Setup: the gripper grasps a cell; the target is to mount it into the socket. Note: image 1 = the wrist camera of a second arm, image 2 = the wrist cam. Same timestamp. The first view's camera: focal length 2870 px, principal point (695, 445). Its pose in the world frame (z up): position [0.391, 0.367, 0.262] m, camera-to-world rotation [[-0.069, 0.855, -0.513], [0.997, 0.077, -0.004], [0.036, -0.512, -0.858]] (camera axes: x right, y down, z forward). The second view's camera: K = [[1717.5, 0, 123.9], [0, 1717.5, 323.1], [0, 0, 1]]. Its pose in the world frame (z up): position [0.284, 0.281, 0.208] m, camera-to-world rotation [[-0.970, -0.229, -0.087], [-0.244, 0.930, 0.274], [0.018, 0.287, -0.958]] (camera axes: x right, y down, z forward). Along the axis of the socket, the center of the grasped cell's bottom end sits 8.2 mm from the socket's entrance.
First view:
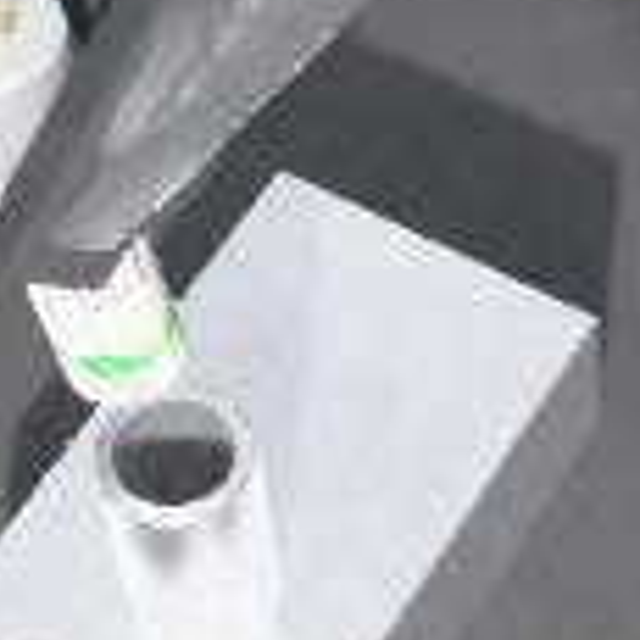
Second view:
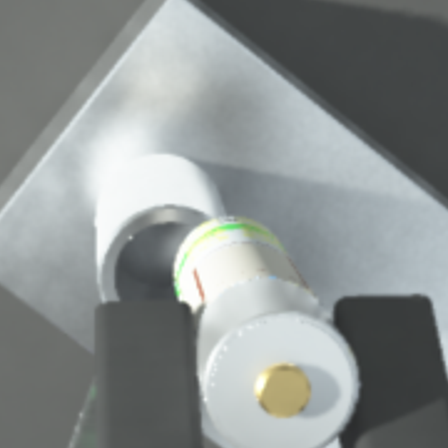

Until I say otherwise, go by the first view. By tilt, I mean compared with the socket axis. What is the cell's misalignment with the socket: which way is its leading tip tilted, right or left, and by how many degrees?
Right, 5 degrees
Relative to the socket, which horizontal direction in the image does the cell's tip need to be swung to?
Left
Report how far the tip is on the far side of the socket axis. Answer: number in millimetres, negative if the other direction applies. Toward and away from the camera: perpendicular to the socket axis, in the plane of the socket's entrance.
5.6
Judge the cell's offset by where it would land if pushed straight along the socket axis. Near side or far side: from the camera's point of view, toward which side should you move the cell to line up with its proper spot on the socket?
Near side
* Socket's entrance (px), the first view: (174, 452)
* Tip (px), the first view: (126, 354)
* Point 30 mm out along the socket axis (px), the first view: (127, 255)
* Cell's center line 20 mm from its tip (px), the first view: (71, 220)
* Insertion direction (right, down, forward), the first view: [-0.04, 0.51, 0.86]
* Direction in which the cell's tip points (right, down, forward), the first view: [0.05, 0.50, 0.87]
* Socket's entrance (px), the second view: (169, 276)
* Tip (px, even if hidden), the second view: (231, 272)
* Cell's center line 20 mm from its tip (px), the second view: (250, 316)
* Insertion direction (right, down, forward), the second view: [-0.02, -0.29, 0.96]
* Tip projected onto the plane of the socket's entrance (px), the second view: (224, 250)
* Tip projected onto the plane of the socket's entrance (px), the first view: (139, 404)
